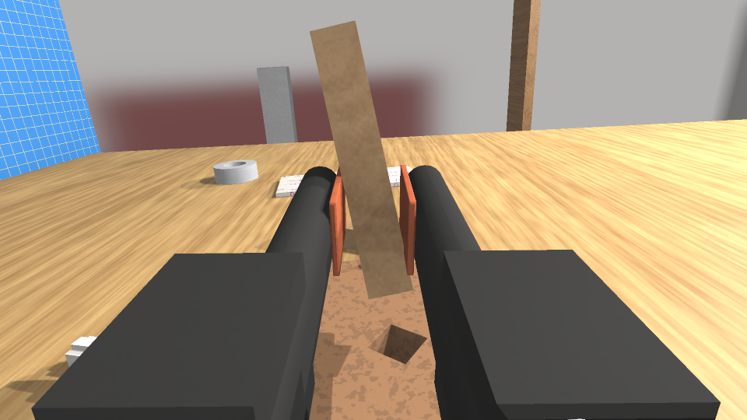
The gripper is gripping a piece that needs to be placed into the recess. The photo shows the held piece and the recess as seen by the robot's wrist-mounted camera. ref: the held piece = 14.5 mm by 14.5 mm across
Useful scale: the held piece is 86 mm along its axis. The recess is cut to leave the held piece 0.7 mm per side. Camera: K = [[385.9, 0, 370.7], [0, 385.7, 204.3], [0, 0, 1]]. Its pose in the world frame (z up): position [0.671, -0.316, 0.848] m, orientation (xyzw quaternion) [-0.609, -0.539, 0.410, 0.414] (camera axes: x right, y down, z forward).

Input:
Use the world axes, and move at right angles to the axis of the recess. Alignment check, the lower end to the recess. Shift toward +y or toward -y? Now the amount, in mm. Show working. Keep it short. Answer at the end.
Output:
Move to the right ≈ 1.7 mm, along [0.12, 0.99, 0.00]
Move further from the camera ≈ 3.4 mm, along [-0.99, 0.12, 0.00]
y: 1.7 × 0.99 + 3.4 × 0.12 = 2.1 mm
=> +y, 2.1 mm
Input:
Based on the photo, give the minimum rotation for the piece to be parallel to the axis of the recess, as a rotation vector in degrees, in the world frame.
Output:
[-8, 17, 0]
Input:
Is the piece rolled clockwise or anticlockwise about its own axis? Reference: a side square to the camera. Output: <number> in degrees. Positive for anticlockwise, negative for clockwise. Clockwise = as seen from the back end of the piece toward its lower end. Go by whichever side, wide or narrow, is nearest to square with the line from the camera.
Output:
-3
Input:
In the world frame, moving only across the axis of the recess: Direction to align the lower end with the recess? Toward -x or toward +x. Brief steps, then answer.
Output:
Move to the right ≈ 1.7 mm, along [0.12, 0.99, 0.00]
Move further from the camera ≈ 3.4 mm, along [-0.99, 0.12, 0.00]
x: 1.7 × 0.12 + 3.4 × -0.99 = -3.2 mm
=> -x
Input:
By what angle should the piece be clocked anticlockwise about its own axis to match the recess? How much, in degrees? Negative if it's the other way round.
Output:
-35
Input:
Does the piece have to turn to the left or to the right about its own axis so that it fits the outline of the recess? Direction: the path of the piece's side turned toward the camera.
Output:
left
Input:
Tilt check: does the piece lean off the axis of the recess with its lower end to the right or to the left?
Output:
right
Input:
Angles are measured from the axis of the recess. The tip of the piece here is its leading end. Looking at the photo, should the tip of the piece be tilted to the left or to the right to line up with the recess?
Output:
To the left.
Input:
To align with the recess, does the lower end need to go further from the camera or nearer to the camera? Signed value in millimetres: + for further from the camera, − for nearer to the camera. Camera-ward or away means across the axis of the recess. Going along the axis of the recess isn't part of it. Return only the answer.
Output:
3.4
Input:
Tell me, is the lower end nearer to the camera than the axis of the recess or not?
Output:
yes
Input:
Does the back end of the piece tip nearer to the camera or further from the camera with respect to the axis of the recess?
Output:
further
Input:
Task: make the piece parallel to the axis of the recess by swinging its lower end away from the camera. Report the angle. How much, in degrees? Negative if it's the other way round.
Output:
16
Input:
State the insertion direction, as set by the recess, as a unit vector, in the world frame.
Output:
[0.00, 0.00, -1.00]
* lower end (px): (390, 288)
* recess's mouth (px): (397, 342)
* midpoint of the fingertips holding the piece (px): (372, 195)
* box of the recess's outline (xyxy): [367, 324, 427, 364]
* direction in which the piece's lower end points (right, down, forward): [0.21, 0.98, 0.04]
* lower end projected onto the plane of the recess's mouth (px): (393, 349)
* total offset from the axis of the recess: 3.8 mm
